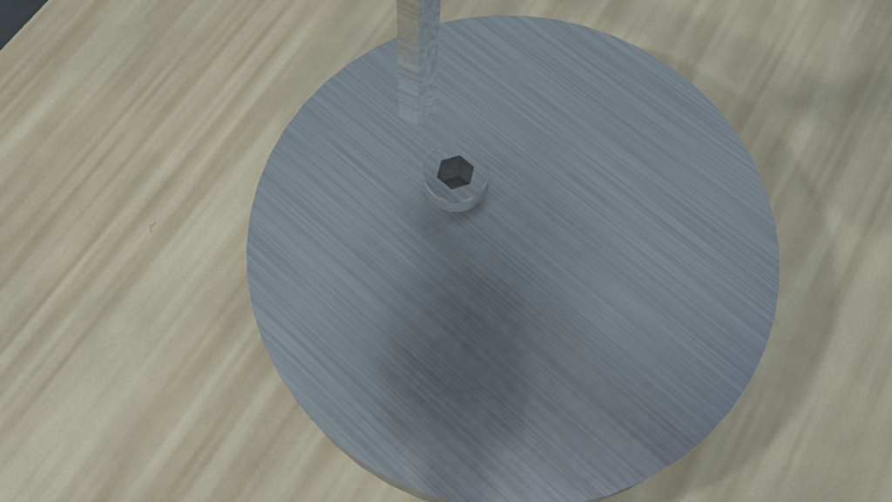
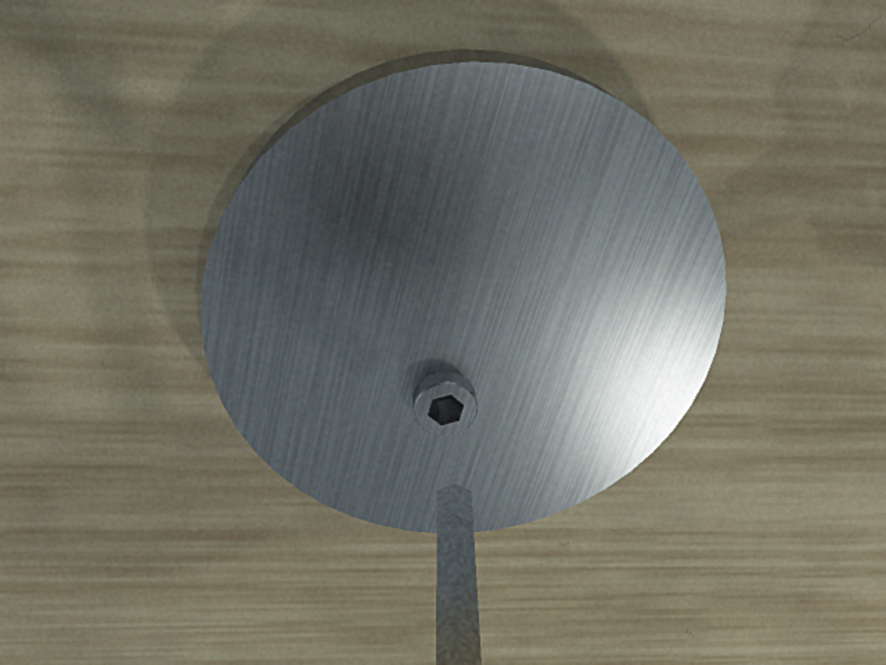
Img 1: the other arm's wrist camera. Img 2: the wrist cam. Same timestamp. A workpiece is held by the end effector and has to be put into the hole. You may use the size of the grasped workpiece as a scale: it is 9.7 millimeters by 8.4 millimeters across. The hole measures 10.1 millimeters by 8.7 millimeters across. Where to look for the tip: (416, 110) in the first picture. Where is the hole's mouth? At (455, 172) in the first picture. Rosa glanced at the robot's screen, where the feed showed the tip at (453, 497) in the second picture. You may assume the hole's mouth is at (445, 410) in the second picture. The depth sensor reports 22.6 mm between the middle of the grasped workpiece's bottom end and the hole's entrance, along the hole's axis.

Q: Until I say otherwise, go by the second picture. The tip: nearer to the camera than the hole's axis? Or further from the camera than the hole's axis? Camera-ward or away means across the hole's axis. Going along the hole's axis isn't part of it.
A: further

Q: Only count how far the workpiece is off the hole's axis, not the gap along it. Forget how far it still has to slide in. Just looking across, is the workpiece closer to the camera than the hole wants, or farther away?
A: farther away

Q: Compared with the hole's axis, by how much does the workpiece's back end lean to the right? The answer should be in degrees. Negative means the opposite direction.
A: -4

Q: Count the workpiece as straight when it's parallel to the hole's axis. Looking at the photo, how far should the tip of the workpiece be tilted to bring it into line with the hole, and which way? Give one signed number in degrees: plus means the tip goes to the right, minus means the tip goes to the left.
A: -4°

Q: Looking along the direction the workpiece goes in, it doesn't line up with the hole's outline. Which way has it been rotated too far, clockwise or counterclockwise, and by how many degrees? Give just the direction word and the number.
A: counterclockwise 15

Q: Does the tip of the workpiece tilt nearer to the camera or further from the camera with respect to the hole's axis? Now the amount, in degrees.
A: further, 1°
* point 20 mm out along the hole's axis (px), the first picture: (455, 132)
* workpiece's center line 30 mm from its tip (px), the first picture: (417, 23)
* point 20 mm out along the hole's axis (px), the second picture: (452, 457)
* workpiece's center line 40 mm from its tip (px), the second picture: (457, 631)
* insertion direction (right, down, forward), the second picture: [-0.08, -0.45, 0.89]
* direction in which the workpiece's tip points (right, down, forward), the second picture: [0.00, -0.44, 0.90]
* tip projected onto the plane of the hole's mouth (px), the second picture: (446, 441)
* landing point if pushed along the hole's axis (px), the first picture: (420, 156)

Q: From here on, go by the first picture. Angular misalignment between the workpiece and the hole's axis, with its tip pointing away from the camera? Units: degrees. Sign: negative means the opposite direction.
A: -3
